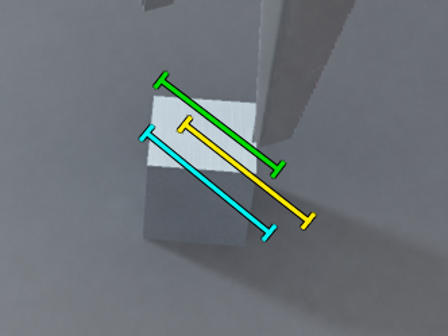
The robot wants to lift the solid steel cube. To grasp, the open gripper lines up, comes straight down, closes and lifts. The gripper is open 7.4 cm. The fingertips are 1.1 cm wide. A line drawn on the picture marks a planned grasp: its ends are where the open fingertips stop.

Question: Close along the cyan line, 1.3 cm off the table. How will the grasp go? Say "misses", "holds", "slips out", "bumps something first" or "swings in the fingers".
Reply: holds
